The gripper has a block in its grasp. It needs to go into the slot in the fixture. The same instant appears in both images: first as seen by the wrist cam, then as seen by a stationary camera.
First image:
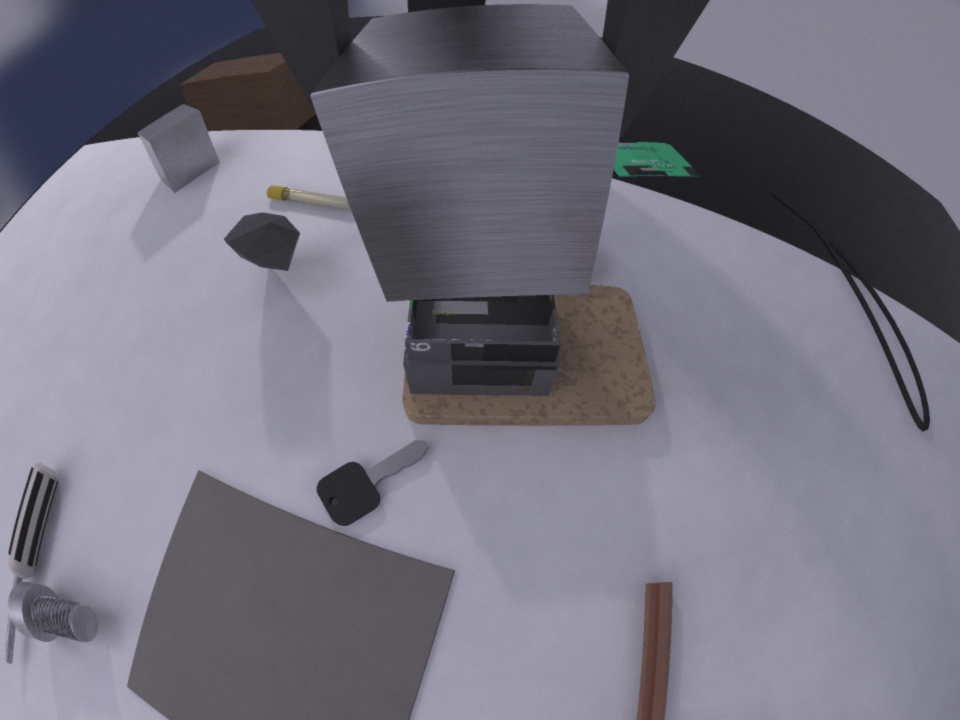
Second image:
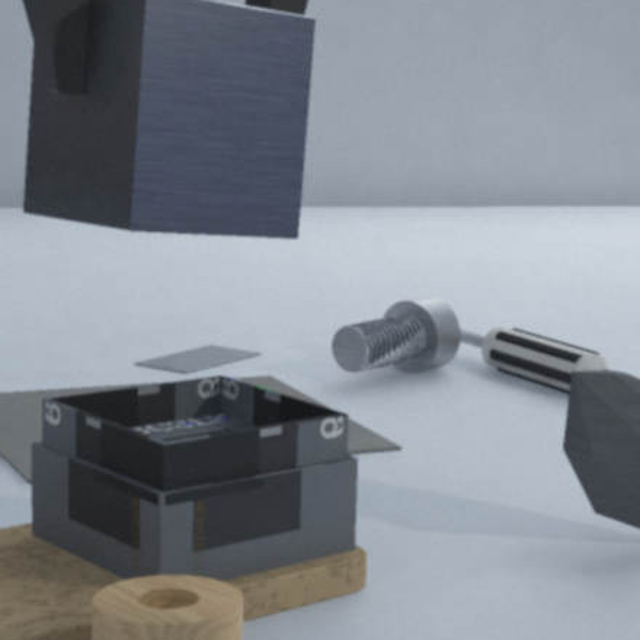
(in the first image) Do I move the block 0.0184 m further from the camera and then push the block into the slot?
Not yet. Swing the block's rear end 5 deg to the right and 2 deg further from the camera, pivoting on its bottom. Then make that move, and push it straight in.
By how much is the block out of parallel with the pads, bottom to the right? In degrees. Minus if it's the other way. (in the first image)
5
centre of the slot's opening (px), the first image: (482, 284)
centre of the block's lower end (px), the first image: (485, 228)
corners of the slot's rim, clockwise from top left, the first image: (421, 238), (543, 241), (557, 341), (408, 339)
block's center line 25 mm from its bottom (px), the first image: (479, 156)
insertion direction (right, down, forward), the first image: [-0.02, 0.51, 0.86]
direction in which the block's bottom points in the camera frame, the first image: [0.07, 0.48, 0.88]
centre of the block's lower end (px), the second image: (161, 226)
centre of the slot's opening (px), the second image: (195, 406)
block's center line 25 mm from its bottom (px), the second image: (167, 131)
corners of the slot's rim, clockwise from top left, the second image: (48, 398), (221, 375), (342, 413), (165, 441)
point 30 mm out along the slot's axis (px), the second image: (197, 293)
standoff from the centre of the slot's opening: 0.0450 m
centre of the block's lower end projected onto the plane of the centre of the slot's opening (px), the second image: (159, 392)
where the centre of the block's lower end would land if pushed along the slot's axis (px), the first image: (480, 321)
